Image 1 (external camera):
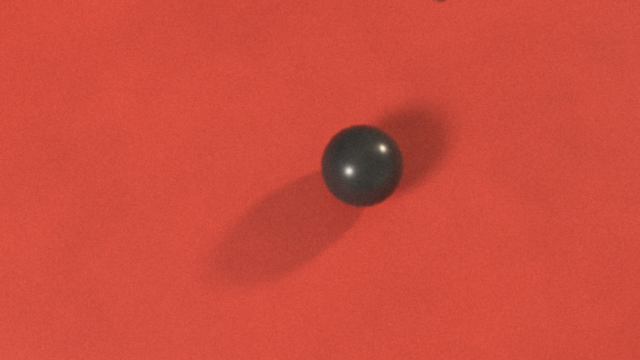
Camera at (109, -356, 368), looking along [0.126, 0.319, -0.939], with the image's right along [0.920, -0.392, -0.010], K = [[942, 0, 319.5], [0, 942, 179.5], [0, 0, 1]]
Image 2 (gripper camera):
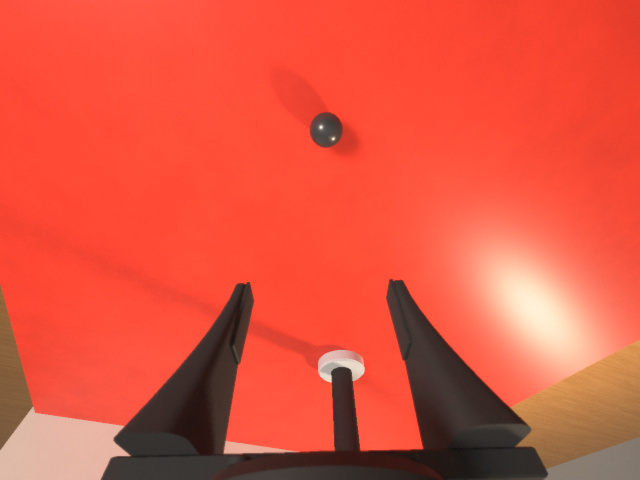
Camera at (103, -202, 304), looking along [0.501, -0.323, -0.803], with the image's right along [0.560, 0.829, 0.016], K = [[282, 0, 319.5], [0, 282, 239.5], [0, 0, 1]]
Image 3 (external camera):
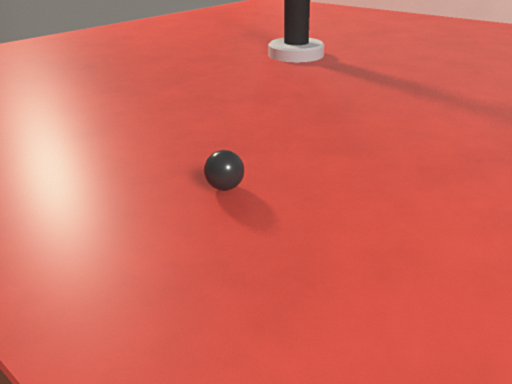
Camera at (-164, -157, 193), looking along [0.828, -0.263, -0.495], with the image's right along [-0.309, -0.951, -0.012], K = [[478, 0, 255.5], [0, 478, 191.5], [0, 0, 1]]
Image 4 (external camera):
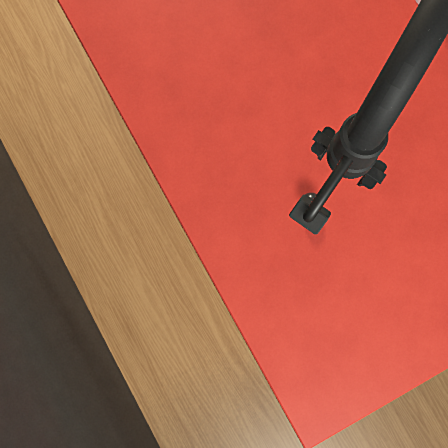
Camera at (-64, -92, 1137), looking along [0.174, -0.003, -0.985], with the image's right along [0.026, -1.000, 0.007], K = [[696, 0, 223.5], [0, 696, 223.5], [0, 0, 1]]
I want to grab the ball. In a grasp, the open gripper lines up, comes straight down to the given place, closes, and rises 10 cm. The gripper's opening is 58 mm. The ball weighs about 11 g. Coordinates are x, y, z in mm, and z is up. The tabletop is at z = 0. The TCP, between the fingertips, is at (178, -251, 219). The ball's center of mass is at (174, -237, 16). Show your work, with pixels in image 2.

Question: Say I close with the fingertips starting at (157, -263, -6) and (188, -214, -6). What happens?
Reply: Open fingertips: (295, 124) and (351, 123)
Their height above the table: -6 mm
Way in: a finger hits the table at (353, 118).
Answer: A finger hits the table on the way in.
